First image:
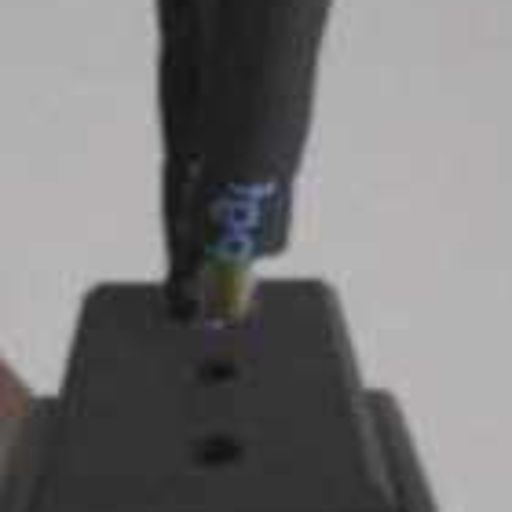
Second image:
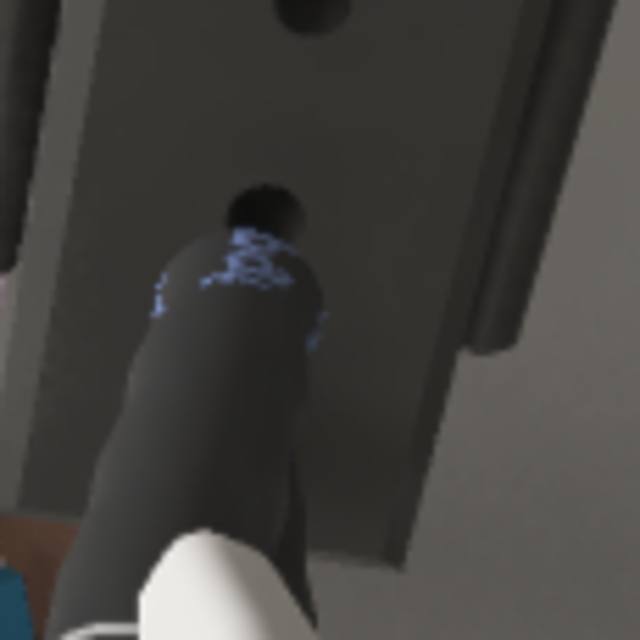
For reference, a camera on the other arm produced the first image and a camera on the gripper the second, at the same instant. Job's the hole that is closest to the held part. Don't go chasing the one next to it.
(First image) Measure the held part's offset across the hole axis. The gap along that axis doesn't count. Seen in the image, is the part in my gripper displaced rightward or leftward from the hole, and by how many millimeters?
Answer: Rightward, 1.1 mm

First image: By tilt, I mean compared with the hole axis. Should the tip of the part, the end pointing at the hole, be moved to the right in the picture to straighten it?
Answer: Yes

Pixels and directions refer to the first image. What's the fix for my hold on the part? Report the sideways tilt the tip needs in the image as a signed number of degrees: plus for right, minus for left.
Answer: 9°

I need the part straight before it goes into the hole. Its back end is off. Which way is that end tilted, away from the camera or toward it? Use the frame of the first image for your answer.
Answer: Toward the camera.
